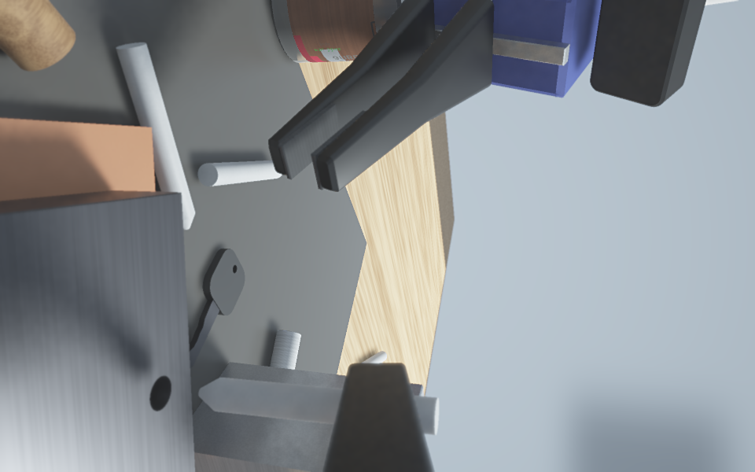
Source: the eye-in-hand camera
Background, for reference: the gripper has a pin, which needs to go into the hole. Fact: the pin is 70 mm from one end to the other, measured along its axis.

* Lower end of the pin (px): (200, 392)
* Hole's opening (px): (160, 393)
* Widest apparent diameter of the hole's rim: 37 px
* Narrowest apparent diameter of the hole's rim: 20 px
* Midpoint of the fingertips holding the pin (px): (377, 406)
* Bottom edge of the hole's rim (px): (156, 411)
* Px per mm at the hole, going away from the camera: 2.0
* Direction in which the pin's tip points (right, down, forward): [-0.98, -0.03, 0.22]
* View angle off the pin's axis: 61°
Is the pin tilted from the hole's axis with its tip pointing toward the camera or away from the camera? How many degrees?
2° toward
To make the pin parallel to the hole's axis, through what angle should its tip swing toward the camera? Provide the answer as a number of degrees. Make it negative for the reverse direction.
-2
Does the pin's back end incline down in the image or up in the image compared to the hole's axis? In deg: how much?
2° up
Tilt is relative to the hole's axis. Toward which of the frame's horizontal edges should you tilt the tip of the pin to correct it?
Toward the top edge
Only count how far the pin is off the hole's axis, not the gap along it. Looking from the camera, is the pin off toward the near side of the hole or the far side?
Far side
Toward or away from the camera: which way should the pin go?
Toward the camera
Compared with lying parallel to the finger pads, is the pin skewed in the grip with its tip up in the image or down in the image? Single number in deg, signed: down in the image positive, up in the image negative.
0
